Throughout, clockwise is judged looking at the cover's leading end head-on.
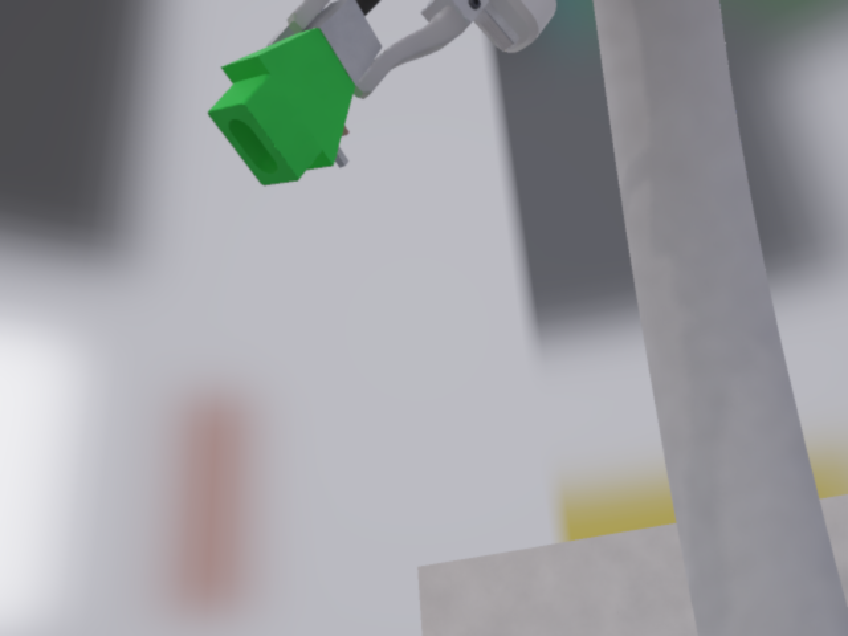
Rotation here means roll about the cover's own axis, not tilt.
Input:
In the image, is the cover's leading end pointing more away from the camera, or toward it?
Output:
toward
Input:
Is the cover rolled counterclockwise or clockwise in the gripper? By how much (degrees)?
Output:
clockwise, 18.4°
